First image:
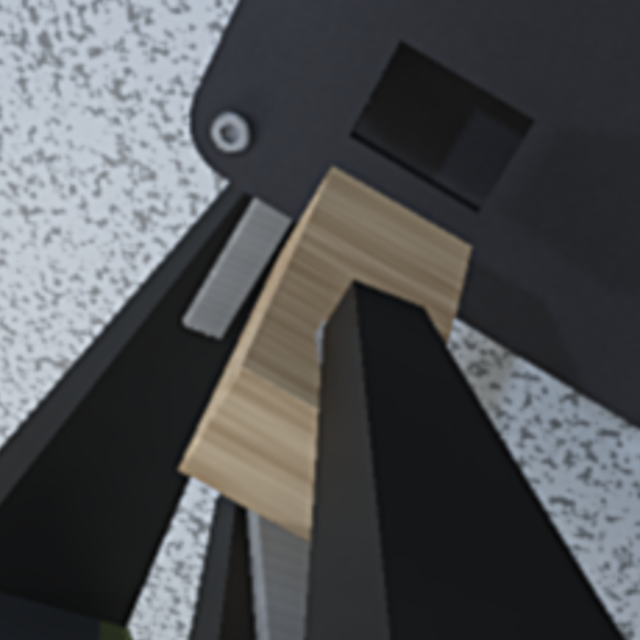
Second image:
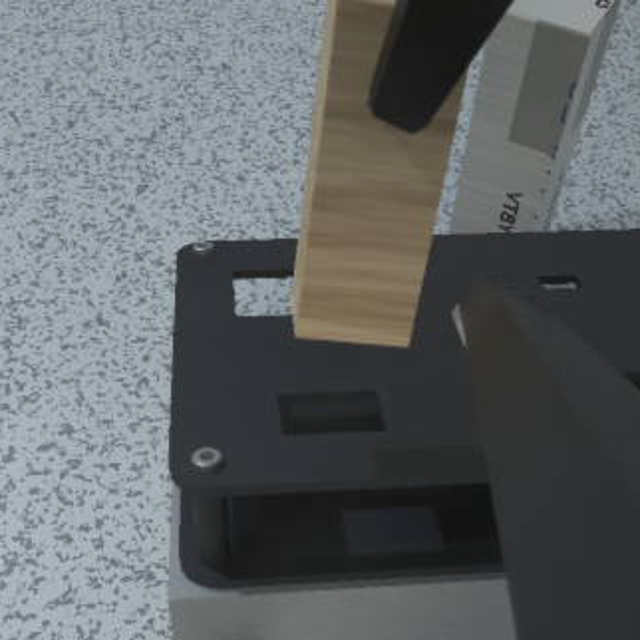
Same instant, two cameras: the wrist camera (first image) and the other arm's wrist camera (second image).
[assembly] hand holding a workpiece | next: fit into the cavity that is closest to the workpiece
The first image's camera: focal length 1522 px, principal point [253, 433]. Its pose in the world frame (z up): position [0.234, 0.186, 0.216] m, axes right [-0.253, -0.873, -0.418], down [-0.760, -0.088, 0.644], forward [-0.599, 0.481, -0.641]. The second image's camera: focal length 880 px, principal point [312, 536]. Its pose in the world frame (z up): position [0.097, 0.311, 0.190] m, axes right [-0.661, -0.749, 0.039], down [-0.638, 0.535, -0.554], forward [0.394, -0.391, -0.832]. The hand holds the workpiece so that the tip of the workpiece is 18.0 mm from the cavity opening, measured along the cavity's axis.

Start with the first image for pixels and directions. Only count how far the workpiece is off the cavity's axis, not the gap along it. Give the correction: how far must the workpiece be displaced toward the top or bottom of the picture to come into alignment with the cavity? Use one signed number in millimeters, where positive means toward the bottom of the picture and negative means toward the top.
-6.5 mm
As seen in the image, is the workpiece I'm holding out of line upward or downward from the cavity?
downward
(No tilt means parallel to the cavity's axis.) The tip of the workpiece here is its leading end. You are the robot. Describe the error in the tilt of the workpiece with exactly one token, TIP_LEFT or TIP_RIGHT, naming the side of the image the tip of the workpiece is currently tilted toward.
TIP_LEFT
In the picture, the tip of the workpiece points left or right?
left
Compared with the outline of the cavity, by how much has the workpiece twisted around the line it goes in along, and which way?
Clockwise, 1.9°.
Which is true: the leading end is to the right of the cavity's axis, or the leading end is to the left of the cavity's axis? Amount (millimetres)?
2.0 mm left
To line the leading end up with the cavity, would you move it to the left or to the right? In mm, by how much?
2.0 mm right
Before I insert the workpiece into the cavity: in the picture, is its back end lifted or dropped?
Dropped
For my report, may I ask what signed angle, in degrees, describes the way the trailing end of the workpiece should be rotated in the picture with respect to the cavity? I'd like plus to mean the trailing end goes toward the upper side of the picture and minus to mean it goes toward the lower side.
+3.1°
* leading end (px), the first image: [374, 250]
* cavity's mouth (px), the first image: [440, 128]
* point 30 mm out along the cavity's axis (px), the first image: [364, 233]
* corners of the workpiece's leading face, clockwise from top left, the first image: [332, 165], [471, 246], [413, 332], [279, 255]
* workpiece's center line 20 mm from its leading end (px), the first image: [337, 353]
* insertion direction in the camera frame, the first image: [0.32, -0.46, 0.83]
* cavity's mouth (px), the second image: [330, 412]
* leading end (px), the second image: [348, 323]
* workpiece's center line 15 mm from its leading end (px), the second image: [366, 211]
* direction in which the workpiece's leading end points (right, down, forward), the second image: [-0.13, 0.76, 0.64]
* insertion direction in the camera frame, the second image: [-0.01, 0.76, 0.65]
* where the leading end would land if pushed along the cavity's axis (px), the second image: [343, 436]
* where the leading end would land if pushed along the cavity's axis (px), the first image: [417, 187]
